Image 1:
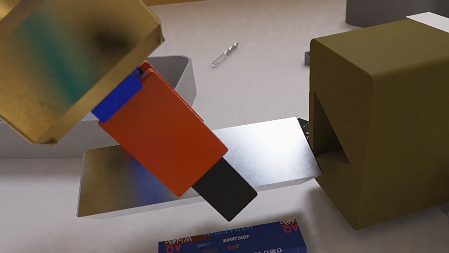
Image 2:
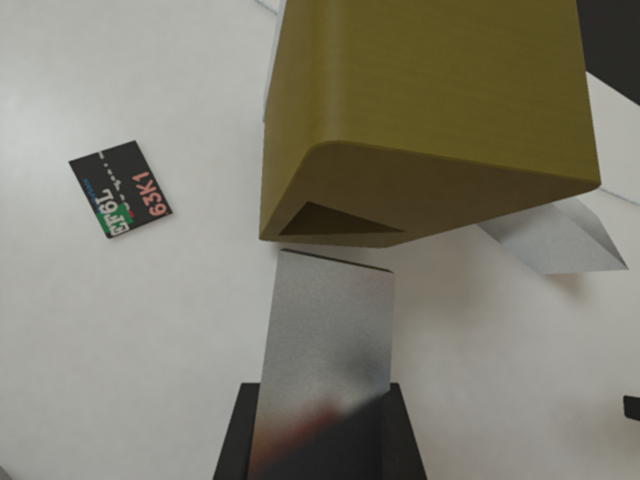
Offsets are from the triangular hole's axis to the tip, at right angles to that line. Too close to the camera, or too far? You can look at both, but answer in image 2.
Too far.
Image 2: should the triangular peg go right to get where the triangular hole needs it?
yes
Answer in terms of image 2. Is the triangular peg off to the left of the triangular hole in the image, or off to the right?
It's off to the left.
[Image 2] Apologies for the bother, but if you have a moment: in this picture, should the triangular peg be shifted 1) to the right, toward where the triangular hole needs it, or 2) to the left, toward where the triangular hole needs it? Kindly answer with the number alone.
1
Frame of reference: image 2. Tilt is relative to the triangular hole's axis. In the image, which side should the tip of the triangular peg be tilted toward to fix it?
Left
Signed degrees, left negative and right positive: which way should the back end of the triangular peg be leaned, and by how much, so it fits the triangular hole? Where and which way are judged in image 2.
+5°
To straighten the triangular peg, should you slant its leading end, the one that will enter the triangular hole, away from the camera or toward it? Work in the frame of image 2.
toward
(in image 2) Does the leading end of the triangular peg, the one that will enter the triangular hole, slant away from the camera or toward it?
away
